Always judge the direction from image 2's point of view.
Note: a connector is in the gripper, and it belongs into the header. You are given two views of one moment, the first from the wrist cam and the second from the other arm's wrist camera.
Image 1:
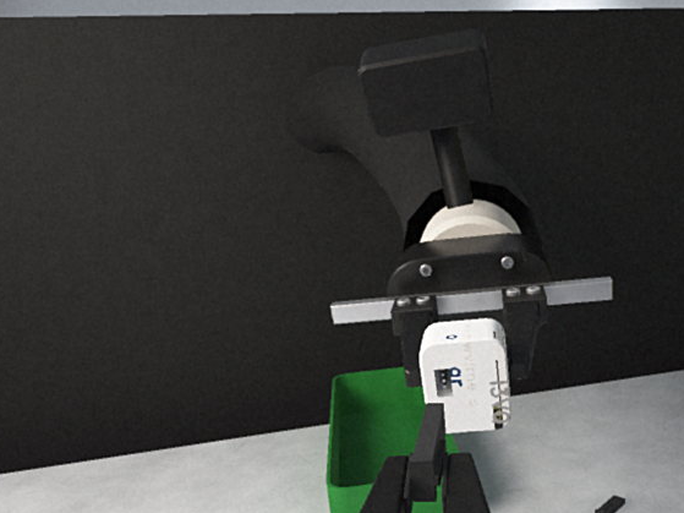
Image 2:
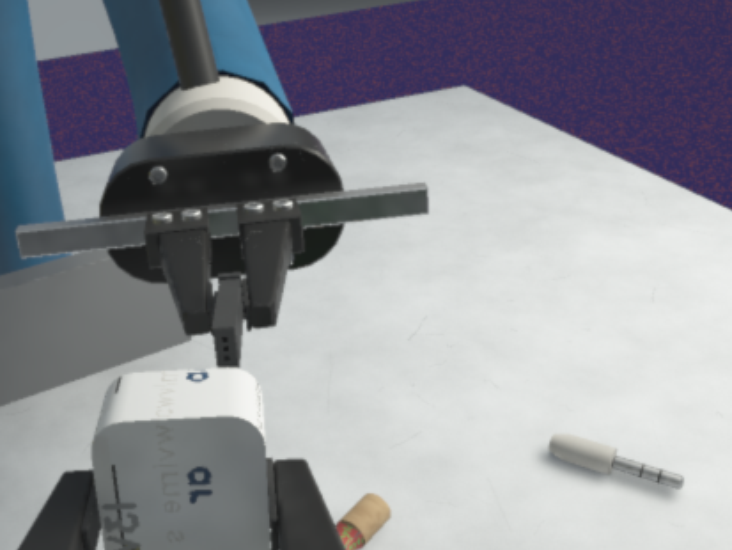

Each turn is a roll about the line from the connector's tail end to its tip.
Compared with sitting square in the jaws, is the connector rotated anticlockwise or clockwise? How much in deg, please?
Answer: 0°
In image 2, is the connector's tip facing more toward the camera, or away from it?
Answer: Toward
